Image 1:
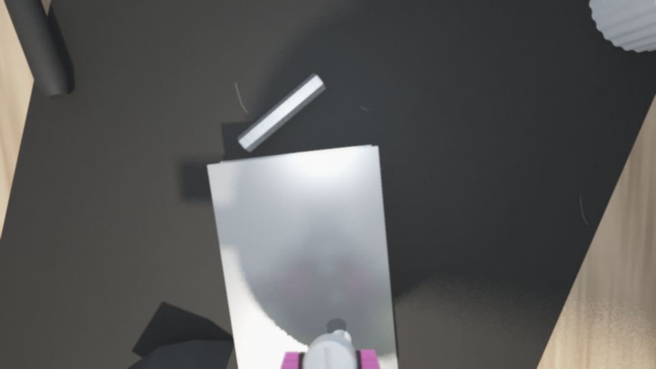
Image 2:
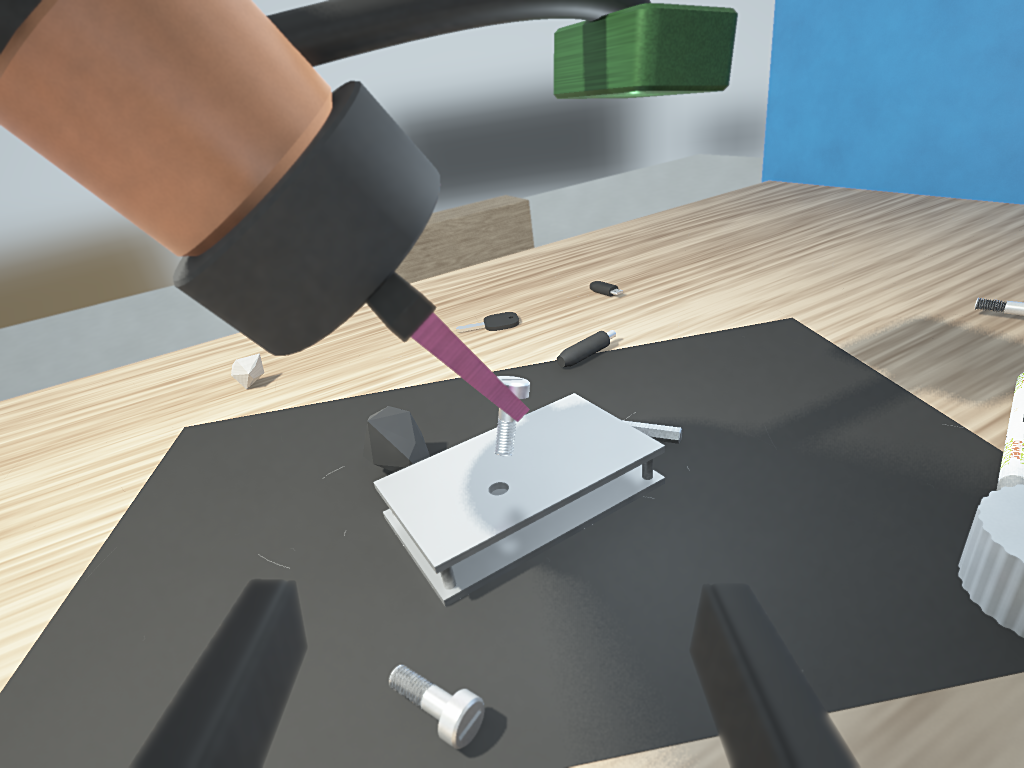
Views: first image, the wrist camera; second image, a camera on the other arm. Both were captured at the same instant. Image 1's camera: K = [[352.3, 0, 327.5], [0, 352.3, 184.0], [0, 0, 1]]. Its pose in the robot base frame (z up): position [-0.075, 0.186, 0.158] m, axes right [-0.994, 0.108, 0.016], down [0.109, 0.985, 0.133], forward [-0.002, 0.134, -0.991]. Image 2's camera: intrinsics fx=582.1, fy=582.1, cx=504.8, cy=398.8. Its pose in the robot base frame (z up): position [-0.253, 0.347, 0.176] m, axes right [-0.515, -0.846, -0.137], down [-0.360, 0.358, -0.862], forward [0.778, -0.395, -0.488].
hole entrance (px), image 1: (336, 328)
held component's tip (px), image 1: (340, 340)
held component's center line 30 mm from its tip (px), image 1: (329, 365)
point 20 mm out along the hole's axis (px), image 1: (339, 358)
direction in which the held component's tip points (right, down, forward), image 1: [0.14, 0.20, 0.97]
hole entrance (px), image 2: (498, 488)
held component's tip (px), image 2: (503, 453)
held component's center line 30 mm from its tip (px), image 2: (511, 383)
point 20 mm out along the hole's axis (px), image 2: (491, 450)
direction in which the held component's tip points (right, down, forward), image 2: [-0.10, 0.97, 0.23]
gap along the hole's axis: 17 mm
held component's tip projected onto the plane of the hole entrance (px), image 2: (509, 485)
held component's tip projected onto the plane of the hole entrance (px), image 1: (338, 317)

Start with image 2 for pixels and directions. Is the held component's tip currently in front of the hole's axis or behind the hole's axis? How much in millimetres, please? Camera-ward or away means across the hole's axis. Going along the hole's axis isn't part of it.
behind, 1 mm

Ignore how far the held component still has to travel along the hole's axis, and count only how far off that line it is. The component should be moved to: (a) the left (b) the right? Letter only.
a

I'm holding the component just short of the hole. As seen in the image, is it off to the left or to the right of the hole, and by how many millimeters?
To the right, 5 mm

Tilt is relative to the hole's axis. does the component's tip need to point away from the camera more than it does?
yes

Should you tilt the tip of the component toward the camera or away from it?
away

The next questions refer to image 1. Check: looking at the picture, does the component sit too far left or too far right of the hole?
Too far right

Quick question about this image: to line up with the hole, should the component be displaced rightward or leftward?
It should be displaced leftward.

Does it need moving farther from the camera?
Yes.

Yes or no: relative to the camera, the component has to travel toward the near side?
No
